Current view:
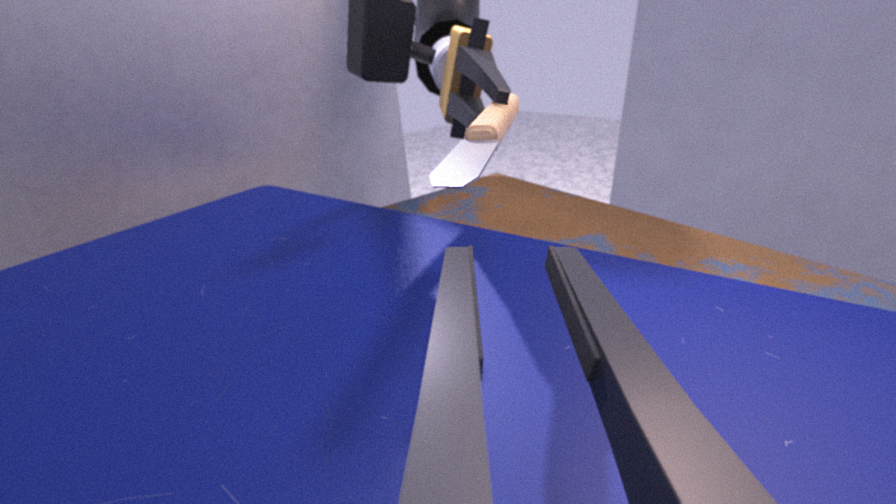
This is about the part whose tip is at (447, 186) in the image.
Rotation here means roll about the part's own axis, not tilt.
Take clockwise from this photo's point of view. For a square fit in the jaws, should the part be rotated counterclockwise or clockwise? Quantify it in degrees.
clockwise, 16°
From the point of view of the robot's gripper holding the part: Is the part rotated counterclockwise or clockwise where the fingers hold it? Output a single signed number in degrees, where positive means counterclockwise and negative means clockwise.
-16
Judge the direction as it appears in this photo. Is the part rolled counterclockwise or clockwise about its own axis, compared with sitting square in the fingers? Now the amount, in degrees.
counterclockwise, 16°
